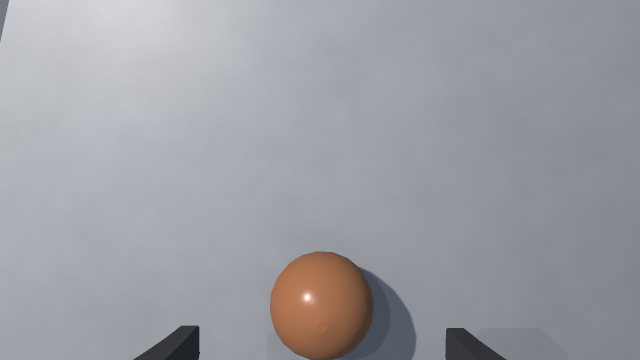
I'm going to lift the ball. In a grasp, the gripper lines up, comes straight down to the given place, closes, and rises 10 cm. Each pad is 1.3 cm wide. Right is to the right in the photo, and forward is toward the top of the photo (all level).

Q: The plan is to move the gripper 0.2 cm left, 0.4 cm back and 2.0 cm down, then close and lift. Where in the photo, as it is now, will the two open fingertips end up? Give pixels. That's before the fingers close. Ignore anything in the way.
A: [209, 327] and [426, 329]

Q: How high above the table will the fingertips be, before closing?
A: 4.6 cm

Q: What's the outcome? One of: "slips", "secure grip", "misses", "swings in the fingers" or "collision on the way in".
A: slips

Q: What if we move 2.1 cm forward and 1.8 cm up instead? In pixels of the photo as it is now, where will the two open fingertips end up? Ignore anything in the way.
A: [181, 307] and [463, 310]

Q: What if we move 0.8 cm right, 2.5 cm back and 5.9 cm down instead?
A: [248, 332] and [424, 334]

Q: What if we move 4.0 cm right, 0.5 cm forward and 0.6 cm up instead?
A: [300, 337] and [558, 340]

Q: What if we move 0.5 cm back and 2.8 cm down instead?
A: [219, 321] and [426, 323]

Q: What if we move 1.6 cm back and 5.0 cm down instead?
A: [230, 324] and [415, 326]

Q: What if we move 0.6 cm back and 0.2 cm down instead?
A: [201, 351] and [443, 354]
